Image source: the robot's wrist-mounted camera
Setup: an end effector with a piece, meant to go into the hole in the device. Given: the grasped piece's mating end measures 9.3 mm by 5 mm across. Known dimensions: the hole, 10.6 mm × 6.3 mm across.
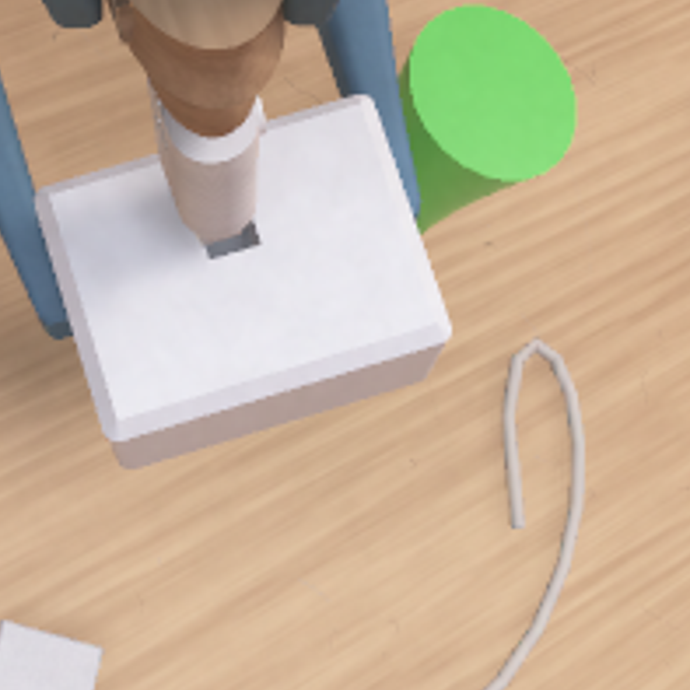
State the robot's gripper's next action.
Move the piece 1.5 mm right. Then slide it straight in.
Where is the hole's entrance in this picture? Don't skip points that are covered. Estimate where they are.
(222, 210)
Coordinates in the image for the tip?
(208, 204)
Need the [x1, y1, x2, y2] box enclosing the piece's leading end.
[177, 163, 240, 245]
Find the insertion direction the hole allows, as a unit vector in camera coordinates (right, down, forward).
[0.00, 0.17, 0.99]
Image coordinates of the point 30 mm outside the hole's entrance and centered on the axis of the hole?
(217, 104)
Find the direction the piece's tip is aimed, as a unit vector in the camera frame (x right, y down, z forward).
[0.00, 0.17, 0.99]
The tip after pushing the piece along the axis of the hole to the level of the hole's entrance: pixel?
(209, 213)
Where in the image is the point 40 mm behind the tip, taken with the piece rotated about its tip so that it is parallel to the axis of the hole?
(198, 46)
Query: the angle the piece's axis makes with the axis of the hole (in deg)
0 degrees
